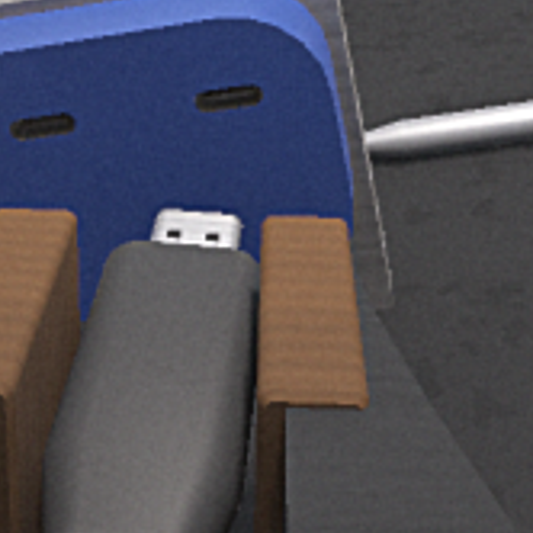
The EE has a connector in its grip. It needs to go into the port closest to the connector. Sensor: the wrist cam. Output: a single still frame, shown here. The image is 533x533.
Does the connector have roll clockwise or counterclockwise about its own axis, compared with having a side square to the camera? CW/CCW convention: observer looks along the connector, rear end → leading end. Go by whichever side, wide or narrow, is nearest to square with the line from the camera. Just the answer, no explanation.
Counterclockwise
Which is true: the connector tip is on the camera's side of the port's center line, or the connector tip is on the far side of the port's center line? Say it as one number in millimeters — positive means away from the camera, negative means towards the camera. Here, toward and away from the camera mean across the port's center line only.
-2.6
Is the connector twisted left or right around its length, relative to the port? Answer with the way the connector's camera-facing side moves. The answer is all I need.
Right
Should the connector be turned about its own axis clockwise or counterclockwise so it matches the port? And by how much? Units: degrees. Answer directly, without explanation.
Counterclockwise, 12°
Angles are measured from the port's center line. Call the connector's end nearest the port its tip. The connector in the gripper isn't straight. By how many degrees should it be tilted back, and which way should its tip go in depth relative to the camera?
8°, tip away from the camera
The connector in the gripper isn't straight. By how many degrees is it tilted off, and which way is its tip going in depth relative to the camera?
8°, tip toward the camera
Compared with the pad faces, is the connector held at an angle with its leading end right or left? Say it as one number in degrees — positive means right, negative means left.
+5
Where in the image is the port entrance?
[228, 98]
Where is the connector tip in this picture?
[199, 220]
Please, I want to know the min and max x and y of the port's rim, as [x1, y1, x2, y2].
[194, 84, 263, 112]
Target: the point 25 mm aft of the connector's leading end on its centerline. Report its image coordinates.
[145, 463]
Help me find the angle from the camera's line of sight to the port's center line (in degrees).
29°
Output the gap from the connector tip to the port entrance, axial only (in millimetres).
29.4 mm
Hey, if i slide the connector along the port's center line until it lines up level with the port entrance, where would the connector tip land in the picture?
[223, 78]
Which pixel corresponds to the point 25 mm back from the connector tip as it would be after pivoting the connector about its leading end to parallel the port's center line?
[163, 431]
